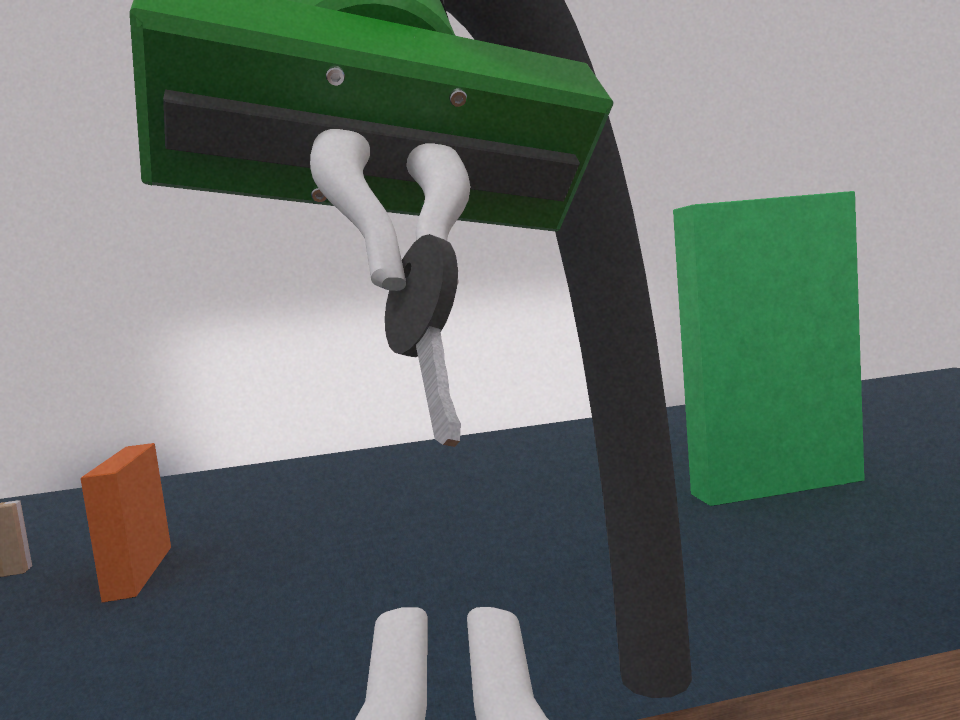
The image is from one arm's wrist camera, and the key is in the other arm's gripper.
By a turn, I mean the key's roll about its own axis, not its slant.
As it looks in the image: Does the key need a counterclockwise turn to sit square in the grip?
yes
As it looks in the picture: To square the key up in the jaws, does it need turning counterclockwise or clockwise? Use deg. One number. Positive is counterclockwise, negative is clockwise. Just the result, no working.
16
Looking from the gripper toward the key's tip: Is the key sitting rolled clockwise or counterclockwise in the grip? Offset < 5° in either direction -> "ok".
counterclockwise
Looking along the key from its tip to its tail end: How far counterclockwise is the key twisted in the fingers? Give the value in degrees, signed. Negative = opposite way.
-16
